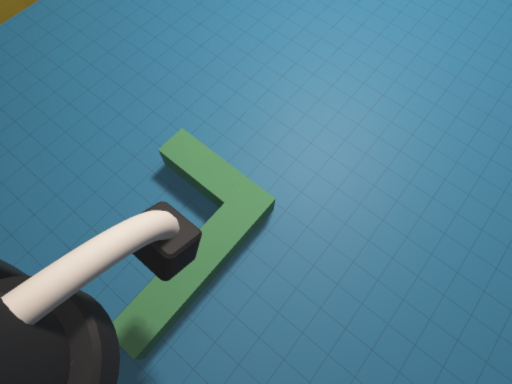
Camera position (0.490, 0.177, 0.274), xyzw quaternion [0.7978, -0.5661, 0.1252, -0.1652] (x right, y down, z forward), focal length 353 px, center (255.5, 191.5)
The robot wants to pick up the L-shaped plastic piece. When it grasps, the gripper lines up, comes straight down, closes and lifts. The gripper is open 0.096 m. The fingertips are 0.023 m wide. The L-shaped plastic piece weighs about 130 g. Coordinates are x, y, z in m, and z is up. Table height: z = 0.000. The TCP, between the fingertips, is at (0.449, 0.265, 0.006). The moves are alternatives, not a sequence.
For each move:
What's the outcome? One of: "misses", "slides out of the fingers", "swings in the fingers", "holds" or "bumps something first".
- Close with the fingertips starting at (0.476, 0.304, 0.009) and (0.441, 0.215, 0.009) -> holds
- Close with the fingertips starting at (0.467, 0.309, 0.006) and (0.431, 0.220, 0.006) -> misses
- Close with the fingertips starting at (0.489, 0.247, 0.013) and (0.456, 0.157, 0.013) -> bumps something first
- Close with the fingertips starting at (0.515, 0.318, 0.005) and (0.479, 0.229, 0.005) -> holds
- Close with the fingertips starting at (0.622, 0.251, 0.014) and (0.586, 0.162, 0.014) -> bumps something first
